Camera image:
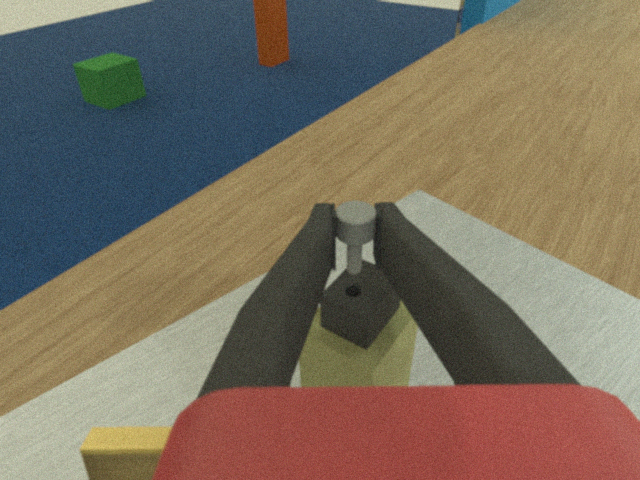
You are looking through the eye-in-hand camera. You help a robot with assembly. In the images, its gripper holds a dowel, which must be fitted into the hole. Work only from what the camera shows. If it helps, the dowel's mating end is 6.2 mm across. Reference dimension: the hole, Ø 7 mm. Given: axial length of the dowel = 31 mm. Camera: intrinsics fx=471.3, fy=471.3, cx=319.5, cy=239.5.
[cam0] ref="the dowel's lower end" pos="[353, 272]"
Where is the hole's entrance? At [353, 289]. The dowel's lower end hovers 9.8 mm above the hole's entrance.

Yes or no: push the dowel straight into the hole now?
Yes. It's lined up and straight, so slide it straight in.
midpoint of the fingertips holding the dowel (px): [354, 228]
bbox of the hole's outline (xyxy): [344, 284, 361, 295]
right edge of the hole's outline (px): [361, 290]
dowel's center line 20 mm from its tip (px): [355, 234]
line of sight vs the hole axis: 46 degrees
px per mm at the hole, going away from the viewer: 1.6
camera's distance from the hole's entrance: 20.3 cm
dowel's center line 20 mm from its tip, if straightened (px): [355, 234]
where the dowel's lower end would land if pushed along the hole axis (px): [353, 289]
